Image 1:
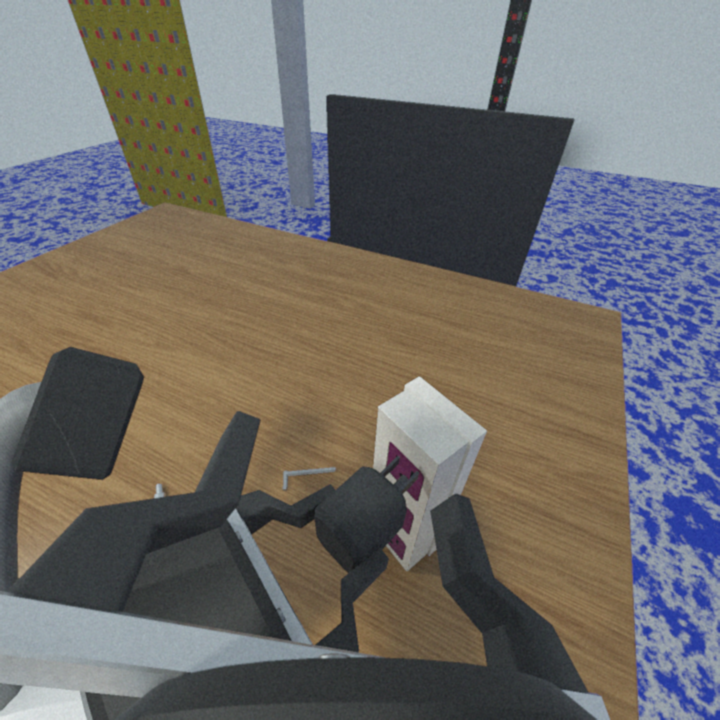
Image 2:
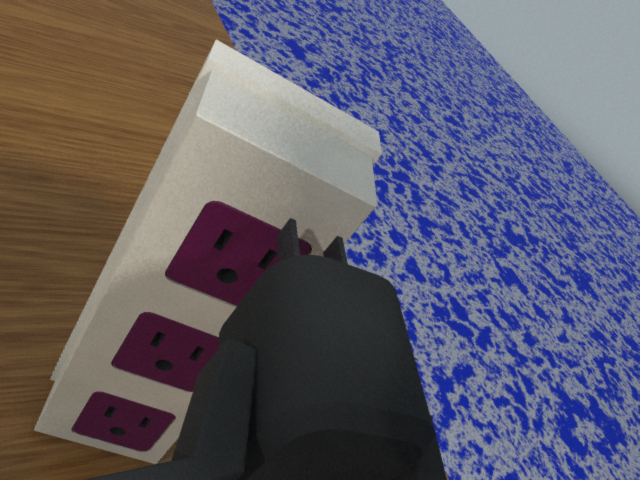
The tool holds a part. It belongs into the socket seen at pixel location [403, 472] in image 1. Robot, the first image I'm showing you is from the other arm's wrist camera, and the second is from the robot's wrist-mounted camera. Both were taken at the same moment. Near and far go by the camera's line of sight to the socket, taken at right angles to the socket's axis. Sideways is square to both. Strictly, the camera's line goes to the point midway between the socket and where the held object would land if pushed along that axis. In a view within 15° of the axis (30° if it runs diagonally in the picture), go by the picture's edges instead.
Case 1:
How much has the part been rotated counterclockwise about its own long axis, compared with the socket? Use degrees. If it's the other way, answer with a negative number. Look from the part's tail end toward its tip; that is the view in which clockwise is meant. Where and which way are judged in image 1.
-0.4

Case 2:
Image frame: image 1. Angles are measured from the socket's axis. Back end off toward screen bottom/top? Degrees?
Toward screen bottom, 7.4°

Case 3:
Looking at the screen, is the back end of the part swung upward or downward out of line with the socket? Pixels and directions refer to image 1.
downward

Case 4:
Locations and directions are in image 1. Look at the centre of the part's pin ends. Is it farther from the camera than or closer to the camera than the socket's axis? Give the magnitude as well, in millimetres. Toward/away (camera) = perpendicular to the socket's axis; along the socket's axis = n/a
closer, 20.4 mm

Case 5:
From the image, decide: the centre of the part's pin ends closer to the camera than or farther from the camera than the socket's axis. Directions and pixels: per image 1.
closer

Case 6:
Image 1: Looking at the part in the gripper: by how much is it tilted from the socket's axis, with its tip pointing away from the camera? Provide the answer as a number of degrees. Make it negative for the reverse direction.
3.2

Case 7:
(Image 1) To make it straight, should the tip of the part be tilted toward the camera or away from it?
The tip should be tilted 3.2° toward the camera.
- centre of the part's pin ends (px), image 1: (406, 472)
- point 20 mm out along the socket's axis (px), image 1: (377, 491)
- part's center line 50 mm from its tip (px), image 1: (339, 540)
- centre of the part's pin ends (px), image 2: (298, 249)
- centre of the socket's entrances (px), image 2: (236, 262)
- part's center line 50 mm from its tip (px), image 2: (323, 454)
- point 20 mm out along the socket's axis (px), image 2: (226, 320)
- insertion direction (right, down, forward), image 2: [0.01, -0.65, 0.76]
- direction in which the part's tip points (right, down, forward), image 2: [-0.11, -0.70, 0.70]
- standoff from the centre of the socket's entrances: 7.8 mm
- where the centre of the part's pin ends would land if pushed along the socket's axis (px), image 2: (299, 228)
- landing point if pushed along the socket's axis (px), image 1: (417, 464)

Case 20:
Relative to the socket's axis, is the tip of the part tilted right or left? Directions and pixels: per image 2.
left

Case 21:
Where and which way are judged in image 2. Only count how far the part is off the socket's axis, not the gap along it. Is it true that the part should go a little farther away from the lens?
Yes

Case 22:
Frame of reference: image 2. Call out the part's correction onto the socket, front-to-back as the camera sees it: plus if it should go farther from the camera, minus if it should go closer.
+14.1 mm
